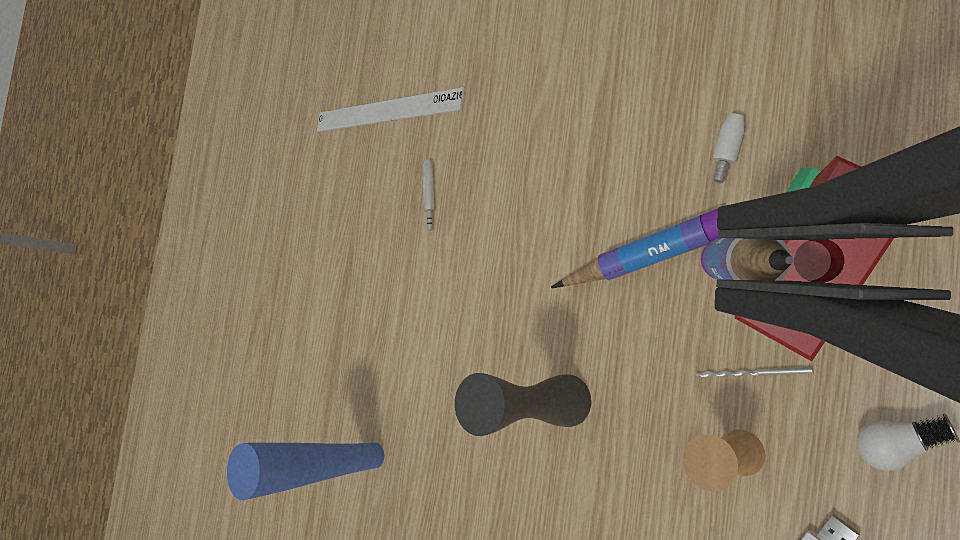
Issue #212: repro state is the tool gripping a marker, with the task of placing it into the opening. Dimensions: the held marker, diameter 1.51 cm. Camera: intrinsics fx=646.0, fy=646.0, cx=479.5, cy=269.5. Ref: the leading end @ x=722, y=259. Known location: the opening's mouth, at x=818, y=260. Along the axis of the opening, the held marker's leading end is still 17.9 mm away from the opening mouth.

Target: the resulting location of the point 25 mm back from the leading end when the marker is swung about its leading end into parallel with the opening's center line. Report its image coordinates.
x=722, y=258

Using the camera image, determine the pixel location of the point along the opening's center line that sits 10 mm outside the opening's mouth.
x=822, y=260

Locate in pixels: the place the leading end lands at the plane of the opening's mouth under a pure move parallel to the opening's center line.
x=723, y=259

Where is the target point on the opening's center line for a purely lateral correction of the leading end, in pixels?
x=825, y=260

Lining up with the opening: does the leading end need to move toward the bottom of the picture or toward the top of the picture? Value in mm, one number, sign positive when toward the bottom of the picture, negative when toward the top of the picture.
0.5

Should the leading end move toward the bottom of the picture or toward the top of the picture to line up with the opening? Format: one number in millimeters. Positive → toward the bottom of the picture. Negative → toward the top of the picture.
0.5

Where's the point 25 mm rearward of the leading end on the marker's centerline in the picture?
x=733, y=259

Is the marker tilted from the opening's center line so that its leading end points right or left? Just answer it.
left

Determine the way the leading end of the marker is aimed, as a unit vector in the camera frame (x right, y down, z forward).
[0.23, -0.02, 0.97]

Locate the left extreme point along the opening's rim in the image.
x=793, y=260

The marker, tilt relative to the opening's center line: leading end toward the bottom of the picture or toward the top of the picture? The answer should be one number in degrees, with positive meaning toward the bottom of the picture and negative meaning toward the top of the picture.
0

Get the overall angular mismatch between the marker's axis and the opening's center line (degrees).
8
